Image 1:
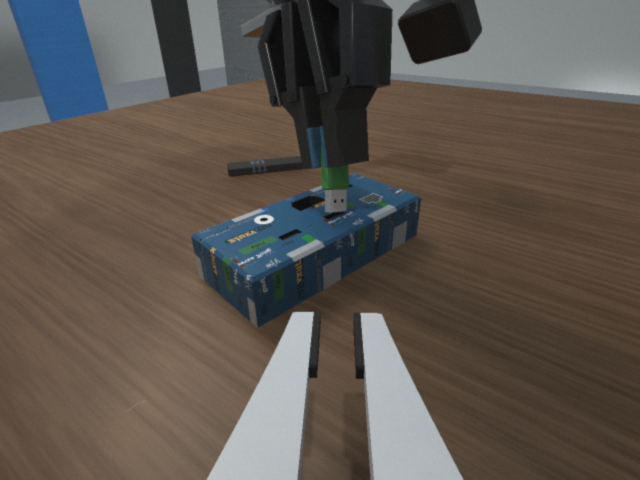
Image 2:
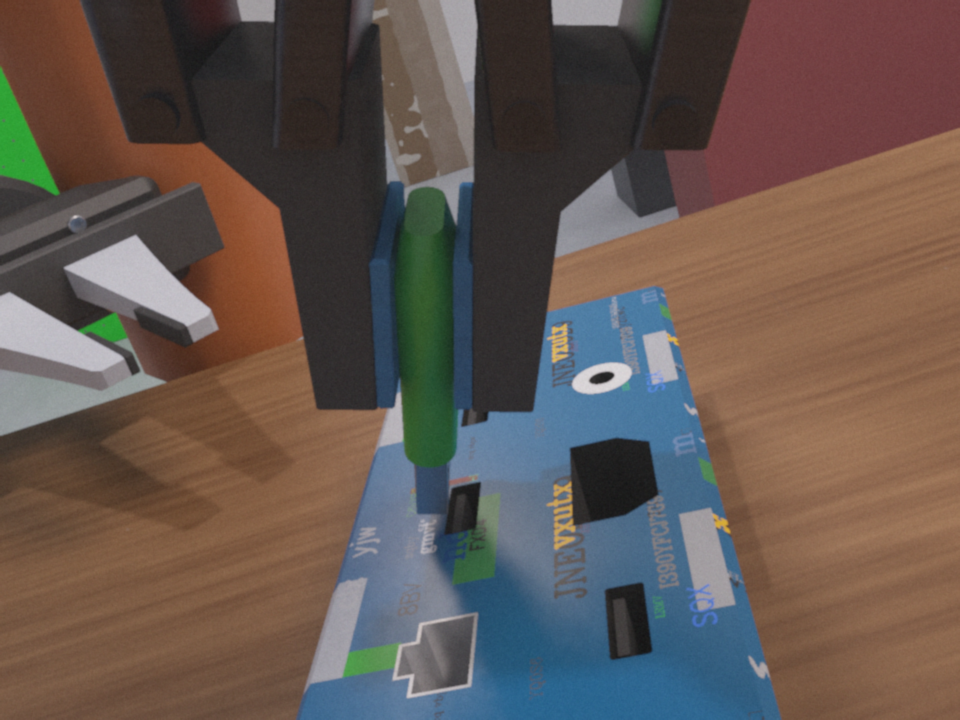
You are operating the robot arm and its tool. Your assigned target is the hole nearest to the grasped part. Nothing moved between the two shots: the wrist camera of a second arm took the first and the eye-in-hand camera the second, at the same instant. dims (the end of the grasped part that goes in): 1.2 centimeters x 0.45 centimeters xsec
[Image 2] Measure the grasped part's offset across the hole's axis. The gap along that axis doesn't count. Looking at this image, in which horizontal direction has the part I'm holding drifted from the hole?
To the left.
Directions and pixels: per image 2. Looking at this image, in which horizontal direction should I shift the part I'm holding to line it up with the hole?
To the right.
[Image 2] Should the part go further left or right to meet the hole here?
right
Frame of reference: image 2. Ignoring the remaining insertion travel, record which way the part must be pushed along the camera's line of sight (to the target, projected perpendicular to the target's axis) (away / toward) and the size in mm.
Toward, 3 mm
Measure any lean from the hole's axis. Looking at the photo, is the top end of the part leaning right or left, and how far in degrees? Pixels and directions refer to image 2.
Right, 12°
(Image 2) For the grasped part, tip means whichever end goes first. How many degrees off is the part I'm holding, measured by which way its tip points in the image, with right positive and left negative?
-12°
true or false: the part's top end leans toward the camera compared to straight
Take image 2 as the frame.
true
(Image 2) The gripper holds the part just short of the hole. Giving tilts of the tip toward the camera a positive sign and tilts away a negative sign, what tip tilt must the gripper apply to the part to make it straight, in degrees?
+19°
